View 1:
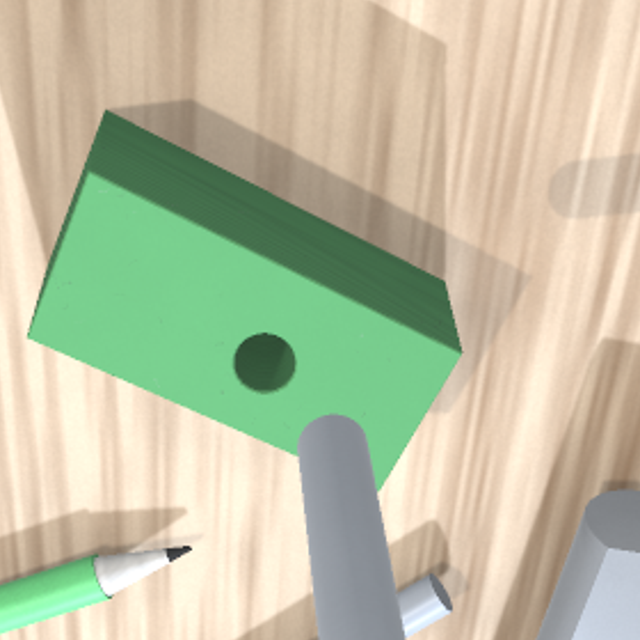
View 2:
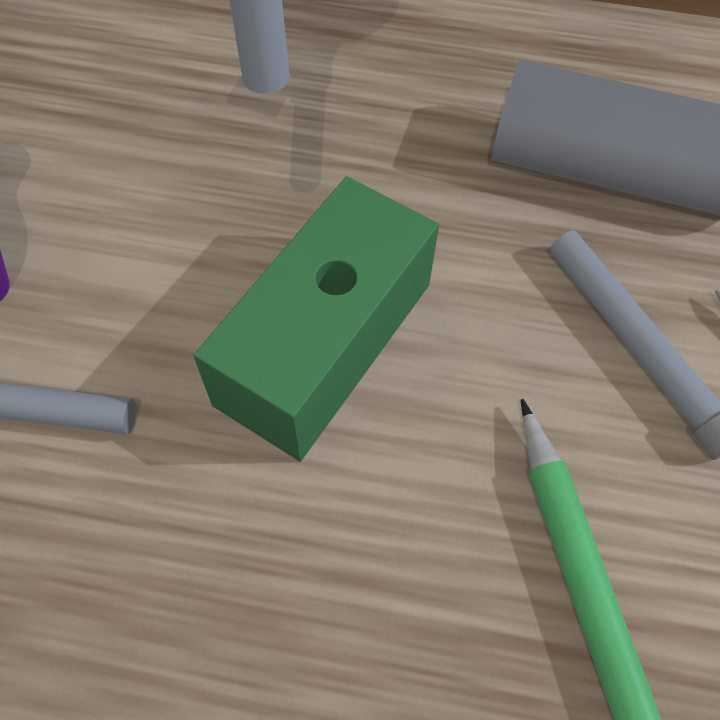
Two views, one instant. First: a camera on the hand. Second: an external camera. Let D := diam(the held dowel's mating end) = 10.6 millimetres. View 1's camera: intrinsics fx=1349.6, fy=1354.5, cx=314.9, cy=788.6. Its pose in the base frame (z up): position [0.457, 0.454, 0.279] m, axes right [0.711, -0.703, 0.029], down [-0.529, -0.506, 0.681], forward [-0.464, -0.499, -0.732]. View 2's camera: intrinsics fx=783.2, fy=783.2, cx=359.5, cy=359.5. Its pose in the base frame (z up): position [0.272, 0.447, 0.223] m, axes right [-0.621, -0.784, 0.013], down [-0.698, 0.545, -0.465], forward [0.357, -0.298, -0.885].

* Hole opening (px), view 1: x=264, y=363
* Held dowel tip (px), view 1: x=332, y=447
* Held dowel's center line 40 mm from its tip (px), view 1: x=355, y=596
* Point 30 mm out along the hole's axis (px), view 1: x=265, y=441
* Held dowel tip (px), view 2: x=266, y=77
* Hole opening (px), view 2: x=335, y=276
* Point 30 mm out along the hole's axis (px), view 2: x=334, y=211
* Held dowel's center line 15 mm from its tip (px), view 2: x=258, y=19
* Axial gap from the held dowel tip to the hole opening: 62.0 mm
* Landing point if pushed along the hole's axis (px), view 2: x=285, y=242
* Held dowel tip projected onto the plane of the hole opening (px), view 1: x=319, y=279
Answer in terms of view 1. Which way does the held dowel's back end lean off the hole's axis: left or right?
Right
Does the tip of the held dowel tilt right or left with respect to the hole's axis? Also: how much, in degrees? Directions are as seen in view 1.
Left, 2°
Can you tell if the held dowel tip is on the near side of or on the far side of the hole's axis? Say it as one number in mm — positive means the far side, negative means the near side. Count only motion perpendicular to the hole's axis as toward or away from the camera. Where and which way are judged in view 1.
-16.0
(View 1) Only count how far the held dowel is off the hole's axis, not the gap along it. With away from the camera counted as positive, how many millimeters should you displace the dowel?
16.0 mm
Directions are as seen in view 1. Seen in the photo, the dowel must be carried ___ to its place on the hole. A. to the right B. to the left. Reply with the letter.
B
